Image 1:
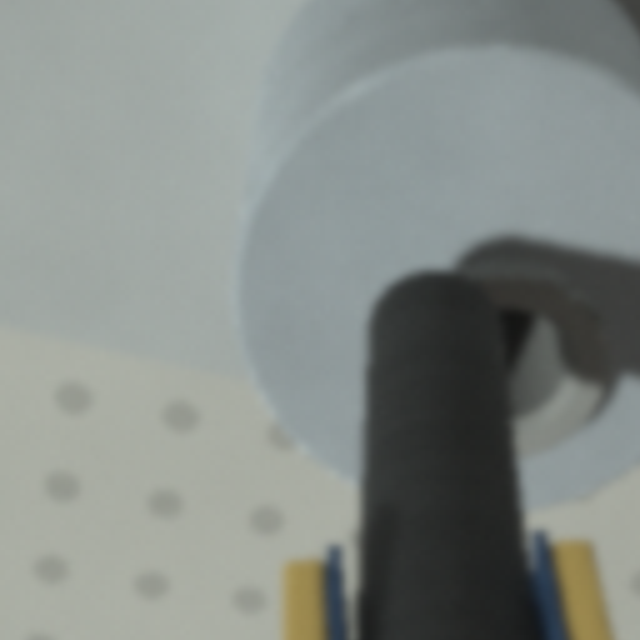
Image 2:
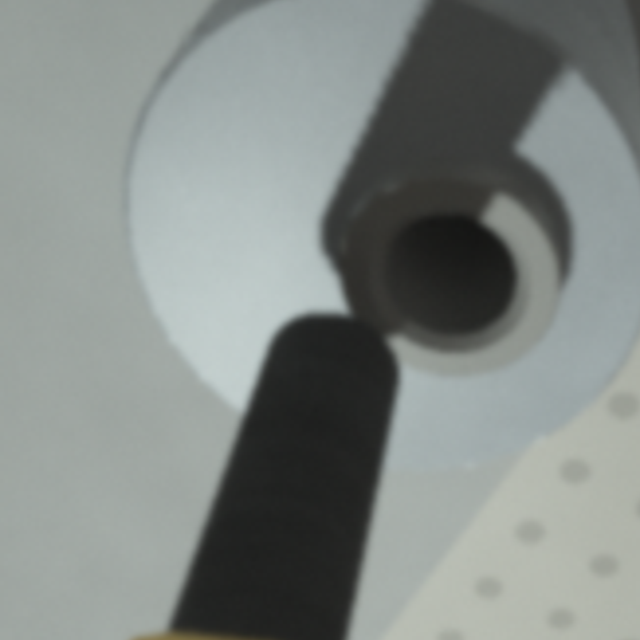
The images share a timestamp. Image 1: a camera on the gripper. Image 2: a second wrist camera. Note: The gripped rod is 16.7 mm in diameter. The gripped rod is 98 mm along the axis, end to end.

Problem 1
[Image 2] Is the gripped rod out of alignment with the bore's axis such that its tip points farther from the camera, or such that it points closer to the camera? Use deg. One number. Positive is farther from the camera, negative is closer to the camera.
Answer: -2
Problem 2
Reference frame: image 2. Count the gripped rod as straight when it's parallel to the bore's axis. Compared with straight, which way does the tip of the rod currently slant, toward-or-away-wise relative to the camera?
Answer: Toward the camera
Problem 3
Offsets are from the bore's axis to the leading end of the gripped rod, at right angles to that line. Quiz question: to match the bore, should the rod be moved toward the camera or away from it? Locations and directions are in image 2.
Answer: Toward it
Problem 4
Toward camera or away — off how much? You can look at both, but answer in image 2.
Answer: 9.7 mm away from the camera.
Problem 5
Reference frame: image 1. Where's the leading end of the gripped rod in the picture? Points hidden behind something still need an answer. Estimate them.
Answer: (434, 325)
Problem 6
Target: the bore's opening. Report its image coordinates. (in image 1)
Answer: (505, 371)
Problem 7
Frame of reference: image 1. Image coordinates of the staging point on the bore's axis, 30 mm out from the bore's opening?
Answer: (528, 489)
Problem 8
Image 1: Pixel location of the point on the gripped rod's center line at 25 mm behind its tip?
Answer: (438, 423)
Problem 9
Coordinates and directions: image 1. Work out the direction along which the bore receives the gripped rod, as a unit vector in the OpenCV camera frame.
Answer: [-0.08, -0.53, 0.84]
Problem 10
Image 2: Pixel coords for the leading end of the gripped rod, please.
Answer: (335, 362)
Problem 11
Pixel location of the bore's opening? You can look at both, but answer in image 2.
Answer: (449, 283)
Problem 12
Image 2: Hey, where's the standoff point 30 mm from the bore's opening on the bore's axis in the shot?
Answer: (428, 415)
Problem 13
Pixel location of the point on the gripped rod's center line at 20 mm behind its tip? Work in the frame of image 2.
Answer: (308, 461)
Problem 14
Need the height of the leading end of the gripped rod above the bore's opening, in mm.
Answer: 9.2
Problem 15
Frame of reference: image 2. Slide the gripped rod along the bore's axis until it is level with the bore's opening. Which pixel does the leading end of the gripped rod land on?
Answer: (345, 325)
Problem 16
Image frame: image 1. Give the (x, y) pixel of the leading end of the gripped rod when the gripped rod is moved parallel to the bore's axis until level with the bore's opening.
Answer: (431, 294)
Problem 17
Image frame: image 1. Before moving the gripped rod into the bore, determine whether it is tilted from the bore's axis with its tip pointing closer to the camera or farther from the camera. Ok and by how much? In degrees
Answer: 0 degrees
